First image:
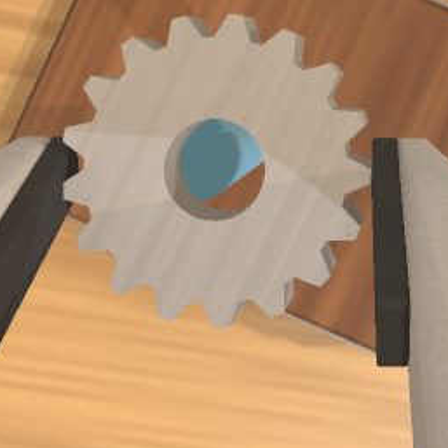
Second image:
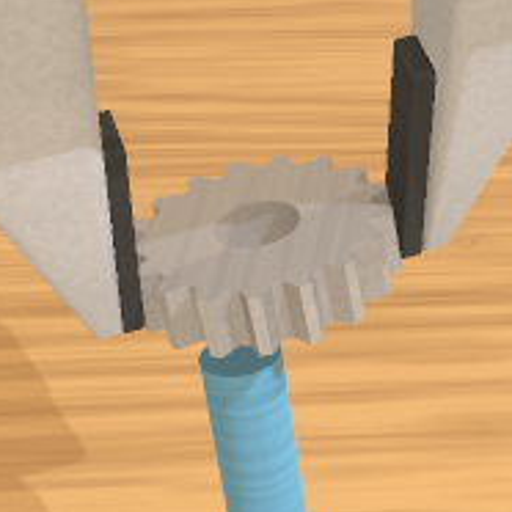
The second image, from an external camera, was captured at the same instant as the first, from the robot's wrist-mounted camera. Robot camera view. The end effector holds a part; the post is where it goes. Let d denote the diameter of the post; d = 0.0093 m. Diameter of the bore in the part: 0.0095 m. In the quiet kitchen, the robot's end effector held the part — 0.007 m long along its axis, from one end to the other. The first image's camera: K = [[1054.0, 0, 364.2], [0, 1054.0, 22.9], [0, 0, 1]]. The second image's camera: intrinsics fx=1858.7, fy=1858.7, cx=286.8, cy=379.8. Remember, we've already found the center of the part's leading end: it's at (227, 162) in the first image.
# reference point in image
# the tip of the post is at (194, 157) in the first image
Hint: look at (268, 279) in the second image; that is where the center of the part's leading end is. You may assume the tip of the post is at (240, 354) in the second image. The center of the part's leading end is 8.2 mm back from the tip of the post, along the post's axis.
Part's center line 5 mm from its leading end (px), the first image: (218, 167)
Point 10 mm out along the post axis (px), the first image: (179, 164)
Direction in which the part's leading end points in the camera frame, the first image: [0.05, 0.04, 1.00]
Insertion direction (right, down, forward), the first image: [-0.01, 0.07, 1.00]
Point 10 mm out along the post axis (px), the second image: (226, 276)
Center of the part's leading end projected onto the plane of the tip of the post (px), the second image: (278, 343)
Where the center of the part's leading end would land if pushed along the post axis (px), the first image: (237, 157)
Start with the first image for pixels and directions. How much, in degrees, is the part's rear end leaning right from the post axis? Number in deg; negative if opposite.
-3
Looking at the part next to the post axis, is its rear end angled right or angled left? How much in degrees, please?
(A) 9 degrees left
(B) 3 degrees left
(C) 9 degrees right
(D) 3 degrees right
B
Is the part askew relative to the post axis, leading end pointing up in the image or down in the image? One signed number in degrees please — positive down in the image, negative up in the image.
-2
